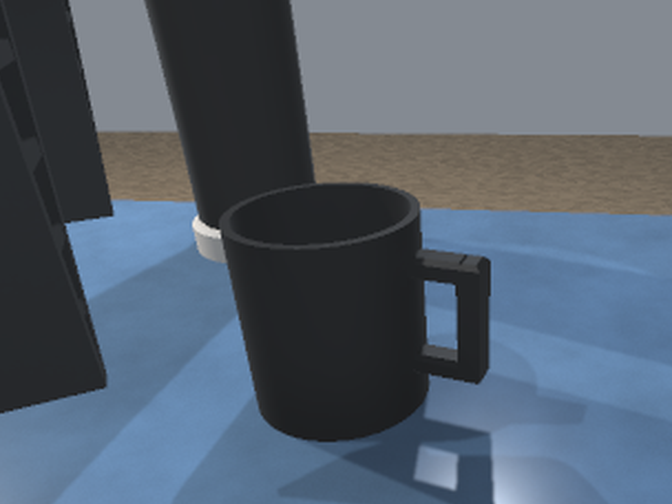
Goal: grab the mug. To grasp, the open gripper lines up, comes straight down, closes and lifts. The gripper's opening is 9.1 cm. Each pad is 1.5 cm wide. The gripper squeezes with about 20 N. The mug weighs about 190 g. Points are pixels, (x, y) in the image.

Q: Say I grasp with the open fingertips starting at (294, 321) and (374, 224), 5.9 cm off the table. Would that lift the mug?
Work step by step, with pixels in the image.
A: Way in: clear.
The fingers overlap it by 2.2 cm from their tips.
Width at the pads: 7.4 cm
Once gripped, the pads press on it head-on.
Weight: about 190 g
Center of mass: (348, 320), 0.1 cm horizontally from the middle of where it's gripped
The pads can hold that.
Answer: Yes.
